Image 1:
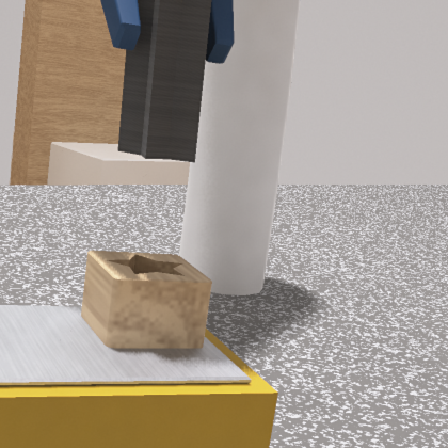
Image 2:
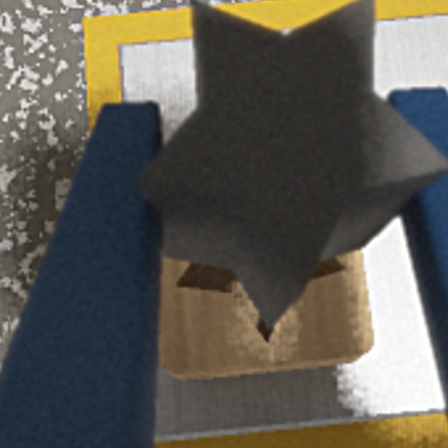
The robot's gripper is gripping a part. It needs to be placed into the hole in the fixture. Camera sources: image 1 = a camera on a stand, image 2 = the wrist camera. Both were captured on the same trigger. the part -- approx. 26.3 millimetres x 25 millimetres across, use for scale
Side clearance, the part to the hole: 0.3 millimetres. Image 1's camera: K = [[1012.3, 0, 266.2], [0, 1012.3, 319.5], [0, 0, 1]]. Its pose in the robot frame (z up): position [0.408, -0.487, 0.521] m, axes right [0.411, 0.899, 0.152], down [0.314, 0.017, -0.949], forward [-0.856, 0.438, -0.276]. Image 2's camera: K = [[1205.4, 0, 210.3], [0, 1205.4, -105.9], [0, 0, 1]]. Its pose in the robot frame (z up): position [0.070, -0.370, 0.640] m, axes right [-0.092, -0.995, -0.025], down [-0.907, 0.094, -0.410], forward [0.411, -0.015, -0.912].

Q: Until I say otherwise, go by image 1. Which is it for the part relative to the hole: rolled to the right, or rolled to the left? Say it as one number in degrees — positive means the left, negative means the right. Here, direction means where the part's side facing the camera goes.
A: 3
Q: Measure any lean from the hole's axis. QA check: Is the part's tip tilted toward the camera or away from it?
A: The tip is tilted 2° toward the camera.
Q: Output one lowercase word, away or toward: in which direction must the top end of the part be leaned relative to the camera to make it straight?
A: toward
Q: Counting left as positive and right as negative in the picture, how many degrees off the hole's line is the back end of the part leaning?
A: 2°
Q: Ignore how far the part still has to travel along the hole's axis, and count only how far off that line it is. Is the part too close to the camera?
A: No.
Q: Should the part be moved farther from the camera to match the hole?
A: No
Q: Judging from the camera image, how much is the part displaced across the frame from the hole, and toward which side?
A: 0.6 mm toward the left
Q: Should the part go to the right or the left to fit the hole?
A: It should go to the right.
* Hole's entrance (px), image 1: (148, 265)
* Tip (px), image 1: (160, 155)
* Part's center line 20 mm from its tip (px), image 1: (166, 93)
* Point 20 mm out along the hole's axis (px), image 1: (156, 206)
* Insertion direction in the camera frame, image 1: [-0.15, 0.95, 0.28]
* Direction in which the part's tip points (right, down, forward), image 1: [-0.12, 0.96, 0.25]
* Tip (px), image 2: (262, 219)
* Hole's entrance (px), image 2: (257, 248)
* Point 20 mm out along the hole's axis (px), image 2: (259, 229)
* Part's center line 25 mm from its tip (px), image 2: (271, 191)
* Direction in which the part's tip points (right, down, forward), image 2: [0.00, 0.38, 0.93]
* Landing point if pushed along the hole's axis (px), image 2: (259, 257)
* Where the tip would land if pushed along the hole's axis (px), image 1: (147, 264)
